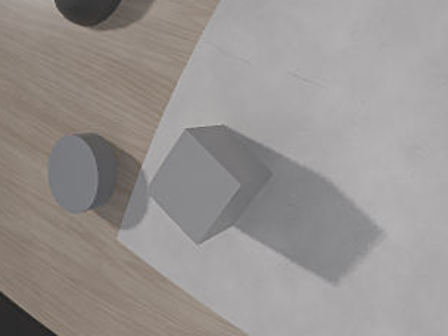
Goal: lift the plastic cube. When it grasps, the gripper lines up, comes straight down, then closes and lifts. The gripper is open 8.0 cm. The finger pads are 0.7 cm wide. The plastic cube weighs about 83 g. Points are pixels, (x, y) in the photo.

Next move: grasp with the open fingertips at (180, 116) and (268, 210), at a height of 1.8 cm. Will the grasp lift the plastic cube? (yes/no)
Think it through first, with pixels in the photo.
Way in: clear.
The fingers overlap it by 2.7 cm from their tips.
Width at the pads: 4.5 cm
Once gripped, the pads press on it head-on.
Weight: about 83 g
Center of mass: (210, 181), 1.2 cm horizontally from the middle of where it's gripped
The pads can hold that.
Answer: yes
